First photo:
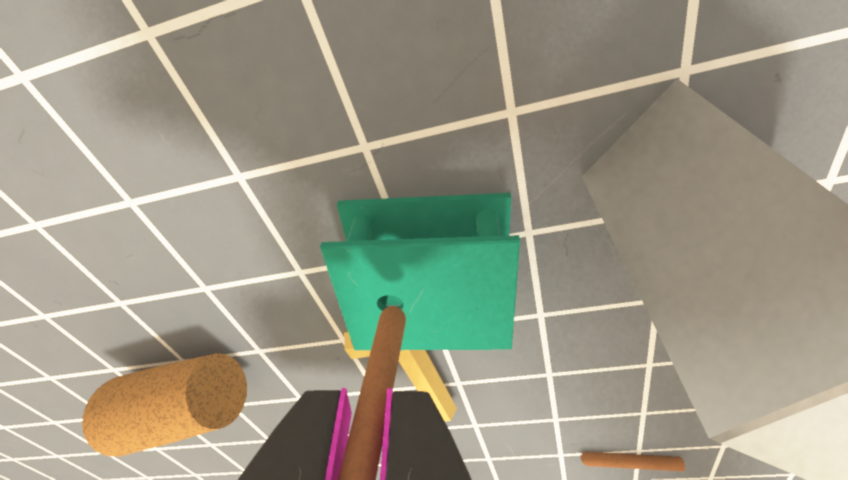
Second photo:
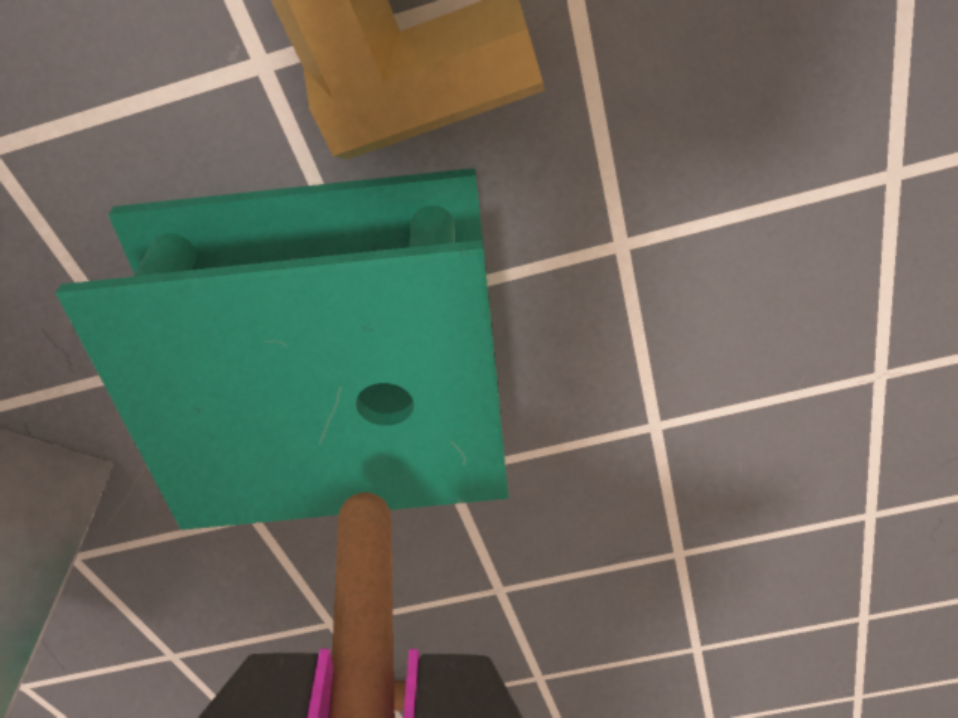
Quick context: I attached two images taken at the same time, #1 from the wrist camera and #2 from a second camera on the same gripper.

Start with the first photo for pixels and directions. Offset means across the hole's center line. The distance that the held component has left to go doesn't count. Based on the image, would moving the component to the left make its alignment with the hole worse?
No
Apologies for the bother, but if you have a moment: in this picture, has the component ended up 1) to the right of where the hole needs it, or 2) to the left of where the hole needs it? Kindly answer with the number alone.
1
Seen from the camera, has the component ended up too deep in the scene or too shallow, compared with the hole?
Too shallow
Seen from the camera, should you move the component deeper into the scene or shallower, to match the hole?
Deeper
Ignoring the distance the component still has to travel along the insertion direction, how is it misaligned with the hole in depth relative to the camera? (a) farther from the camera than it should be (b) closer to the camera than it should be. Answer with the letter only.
b
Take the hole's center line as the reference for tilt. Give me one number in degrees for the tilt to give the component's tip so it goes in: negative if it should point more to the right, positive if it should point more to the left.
+3°
